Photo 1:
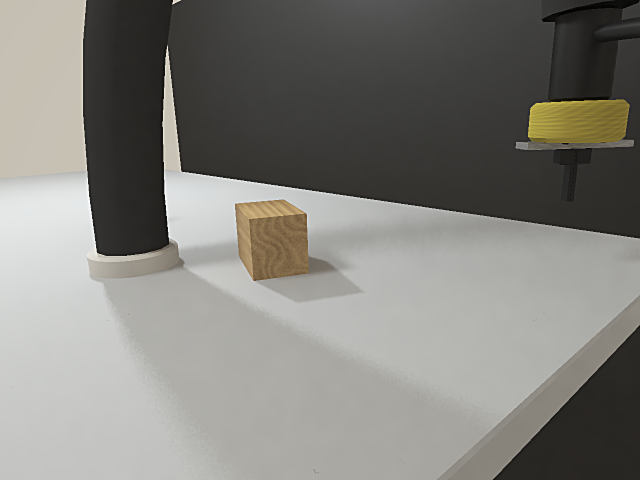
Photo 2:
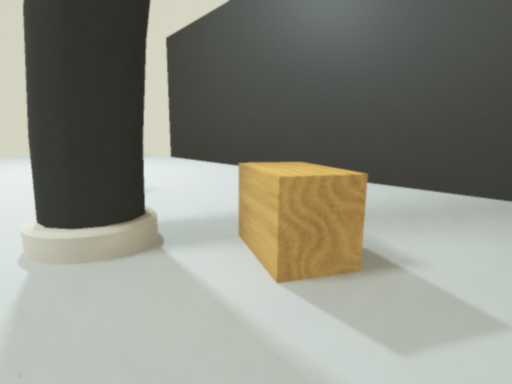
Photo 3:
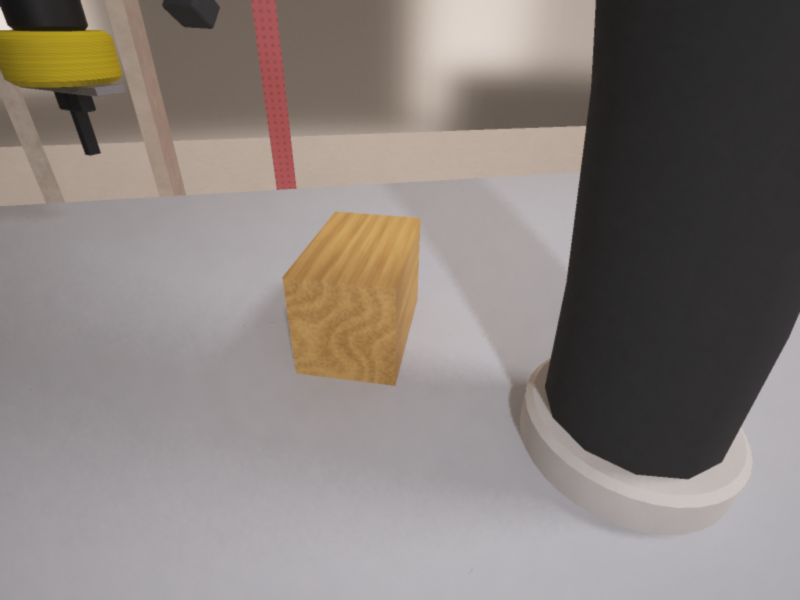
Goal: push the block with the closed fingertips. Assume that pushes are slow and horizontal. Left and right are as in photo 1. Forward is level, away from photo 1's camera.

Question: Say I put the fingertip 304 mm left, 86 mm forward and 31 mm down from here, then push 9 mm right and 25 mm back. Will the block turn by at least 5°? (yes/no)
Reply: no
